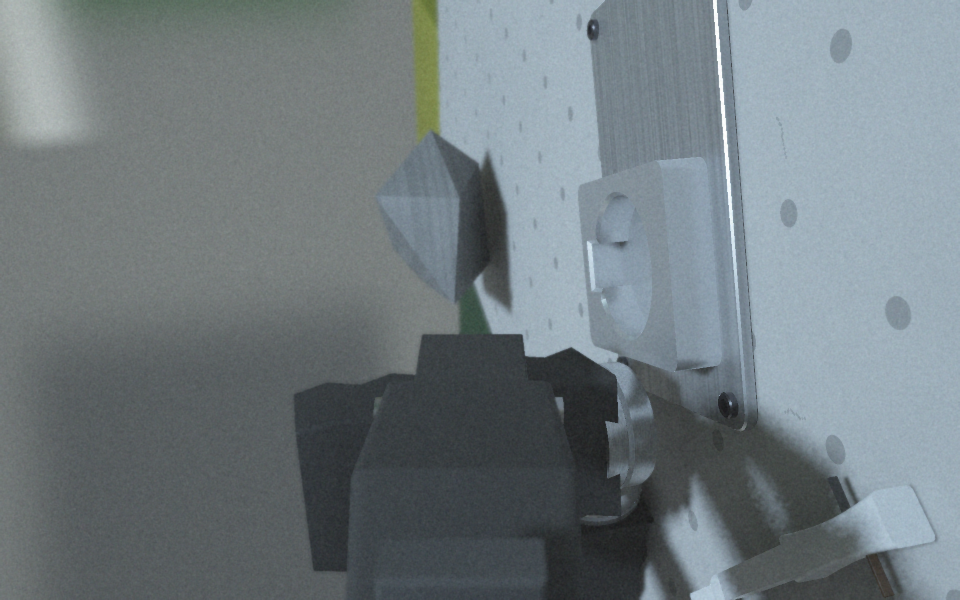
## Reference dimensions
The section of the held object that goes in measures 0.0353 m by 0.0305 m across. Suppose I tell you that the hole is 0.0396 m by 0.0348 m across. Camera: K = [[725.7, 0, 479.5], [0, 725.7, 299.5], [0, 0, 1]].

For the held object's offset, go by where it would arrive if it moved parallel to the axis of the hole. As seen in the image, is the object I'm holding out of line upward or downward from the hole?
downward

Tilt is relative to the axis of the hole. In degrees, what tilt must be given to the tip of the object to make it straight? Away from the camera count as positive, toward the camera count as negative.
-3°

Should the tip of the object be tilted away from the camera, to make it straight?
No

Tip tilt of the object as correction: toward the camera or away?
As correction, the tip should be tilted 3° toward the camera.

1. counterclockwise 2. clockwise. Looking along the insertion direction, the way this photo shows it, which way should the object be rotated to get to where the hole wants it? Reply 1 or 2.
1

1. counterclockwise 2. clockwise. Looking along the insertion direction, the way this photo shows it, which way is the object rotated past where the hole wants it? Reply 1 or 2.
2

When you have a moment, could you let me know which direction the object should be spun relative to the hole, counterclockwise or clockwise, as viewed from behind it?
Counterclockwise

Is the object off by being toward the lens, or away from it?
Away from the lens, 5.3 mm.

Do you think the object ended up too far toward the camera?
No
